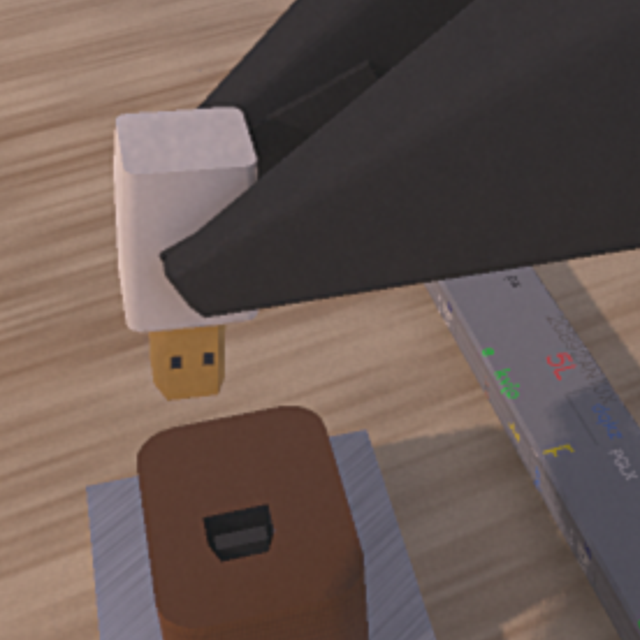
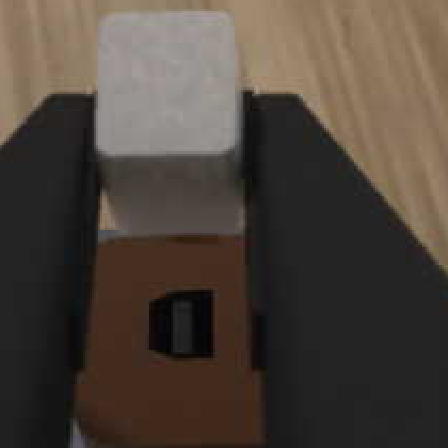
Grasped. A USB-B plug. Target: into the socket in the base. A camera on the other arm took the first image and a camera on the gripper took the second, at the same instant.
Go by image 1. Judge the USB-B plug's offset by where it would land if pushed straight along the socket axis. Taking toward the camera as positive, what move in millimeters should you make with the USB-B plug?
2 mm
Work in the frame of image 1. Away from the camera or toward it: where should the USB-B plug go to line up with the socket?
Toward it
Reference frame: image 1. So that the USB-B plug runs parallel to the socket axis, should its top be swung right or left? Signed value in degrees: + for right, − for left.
-6
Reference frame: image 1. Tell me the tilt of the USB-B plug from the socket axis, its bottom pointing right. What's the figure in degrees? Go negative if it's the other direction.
-6
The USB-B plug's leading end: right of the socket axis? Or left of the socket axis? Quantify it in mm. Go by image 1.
left, 3 mm
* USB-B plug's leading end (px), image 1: [189, 377]
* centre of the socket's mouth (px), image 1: [240, 533]
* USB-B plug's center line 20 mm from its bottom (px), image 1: [186, 234]
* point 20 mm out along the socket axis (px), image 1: [223, 417]
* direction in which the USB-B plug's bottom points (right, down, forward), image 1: [-0.08, 0.82, 0.57]
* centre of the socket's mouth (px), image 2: [181, 324]
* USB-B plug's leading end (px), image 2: [185, 207]
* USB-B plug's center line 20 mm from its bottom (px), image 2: [174, 134]
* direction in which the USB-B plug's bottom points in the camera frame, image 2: [0.02, 0.47, 0.88]
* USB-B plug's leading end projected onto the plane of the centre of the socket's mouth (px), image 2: [196, 298]
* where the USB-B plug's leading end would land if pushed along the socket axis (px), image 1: [213, 528]
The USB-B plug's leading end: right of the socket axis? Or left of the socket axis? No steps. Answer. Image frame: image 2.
right
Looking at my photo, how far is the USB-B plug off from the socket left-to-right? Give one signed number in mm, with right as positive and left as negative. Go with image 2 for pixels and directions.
+2 mm
